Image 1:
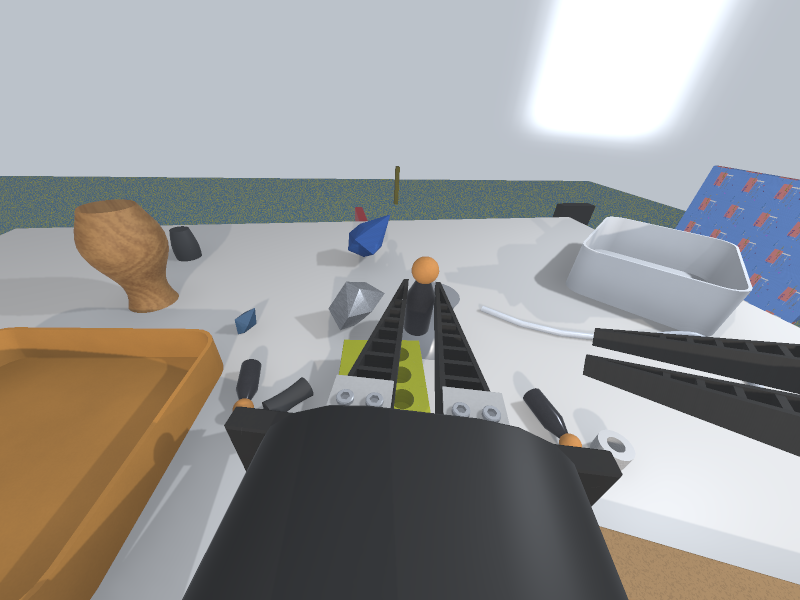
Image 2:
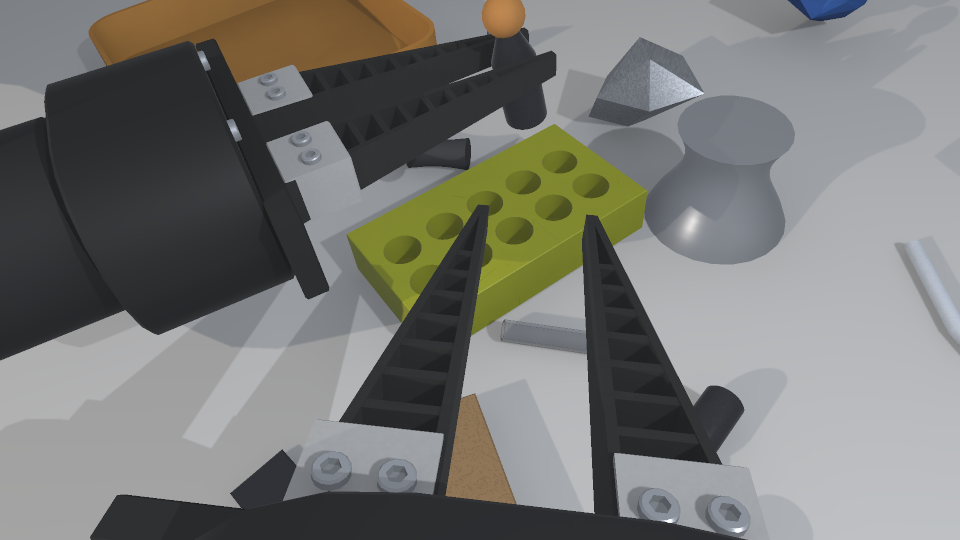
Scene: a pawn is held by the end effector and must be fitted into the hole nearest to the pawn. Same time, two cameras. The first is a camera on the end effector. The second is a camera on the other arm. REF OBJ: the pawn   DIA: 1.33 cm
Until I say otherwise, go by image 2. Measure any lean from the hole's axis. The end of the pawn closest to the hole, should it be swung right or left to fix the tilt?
It should be swung left.
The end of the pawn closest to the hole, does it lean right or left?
It leans right.
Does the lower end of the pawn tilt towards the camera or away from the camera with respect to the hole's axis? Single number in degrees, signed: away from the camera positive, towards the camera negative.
6
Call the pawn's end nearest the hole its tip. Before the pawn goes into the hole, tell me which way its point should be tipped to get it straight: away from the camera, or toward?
Toward
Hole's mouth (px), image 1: (402,398)
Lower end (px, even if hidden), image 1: (416,326)
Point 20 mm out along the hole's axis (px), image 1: (404,376)
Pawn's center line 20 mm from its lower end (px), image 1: (420,299)
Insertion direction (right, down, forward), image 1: [-0.05, 0.82, 0.57]
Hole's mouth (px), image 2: (514,230)
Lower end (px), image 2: (526,115)
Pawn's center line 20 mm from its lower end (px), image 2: (515,65)
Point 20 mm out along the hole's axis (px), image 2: (511,191)
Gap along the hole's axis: 53.2 mm
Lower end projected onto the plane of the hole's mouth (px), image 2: (530,230)
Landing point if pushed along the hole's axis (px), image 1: (408,392)
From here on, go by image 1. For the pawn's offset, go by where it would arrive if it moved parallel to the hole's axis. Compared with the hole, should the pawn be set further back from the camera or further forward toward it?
Further forward
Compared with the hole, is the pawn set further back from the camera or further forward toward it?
Further back
